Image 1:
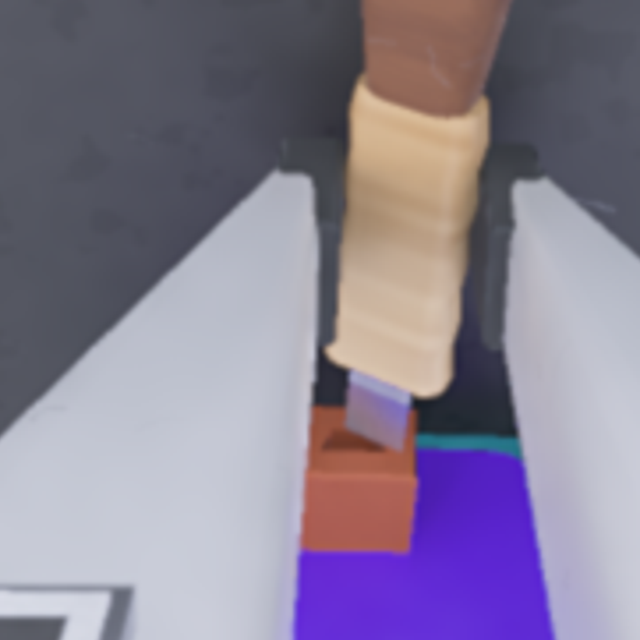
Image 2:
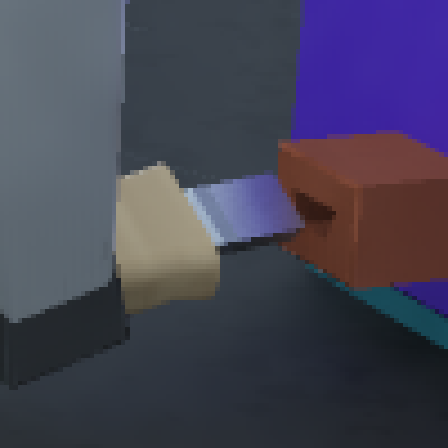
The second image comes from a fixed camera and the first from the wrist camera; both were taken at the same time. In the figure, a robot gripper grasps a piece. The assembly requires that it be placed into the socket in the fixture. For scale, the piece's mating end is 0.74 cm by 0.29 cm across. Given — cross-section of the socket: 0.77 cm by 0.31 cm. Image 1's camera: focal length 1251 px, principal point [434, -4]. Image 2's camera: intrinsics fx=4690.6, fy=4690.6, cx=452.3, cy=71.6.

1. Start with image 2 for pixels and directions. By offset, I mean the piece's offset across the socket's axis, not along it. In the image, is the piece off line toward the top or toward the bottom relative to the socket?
Toward the top
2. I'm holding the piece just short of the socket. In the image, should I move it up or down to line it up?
down
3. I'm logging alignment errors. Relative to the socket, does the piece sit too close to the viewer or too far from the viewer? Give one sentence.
It sits too far from the viewer.
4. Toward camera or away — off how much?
2.8 mm away from the camera.
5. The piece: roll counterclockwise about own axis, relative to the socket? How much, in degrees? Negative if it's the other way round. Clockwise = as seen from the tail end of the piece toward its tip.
-26.9
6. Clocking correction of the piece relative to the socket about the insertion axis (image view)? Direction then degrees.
CCW 26.9 deg
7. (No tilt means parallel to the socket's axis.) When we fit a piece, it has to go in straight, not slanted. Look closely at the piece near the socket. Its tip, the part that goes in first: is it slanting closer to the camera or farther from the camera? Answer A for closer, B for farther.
A
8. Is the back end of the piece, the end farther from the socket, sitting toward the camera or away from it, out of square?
Away from it
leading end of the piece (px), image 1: [378, 432]
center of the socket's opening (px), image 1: [353, 440]
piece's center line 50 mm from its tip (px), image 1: [428, 49]
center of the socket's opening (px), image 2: [312, 215]
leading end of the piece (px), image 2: [286, 210]
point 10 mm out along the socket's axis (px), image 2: [219, 224]
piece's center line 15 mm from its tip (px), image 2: [142, 239]
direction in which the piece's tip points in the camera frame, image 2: [0.86, -0.16, 0.48]
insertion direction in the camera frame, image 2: [0.84, -0.07, 0.54]
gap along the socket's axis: 1.1 mm
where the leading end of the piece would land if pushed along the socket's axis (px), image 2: [297, 209]
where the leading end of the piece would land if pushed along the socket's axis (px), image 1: [378, 438]
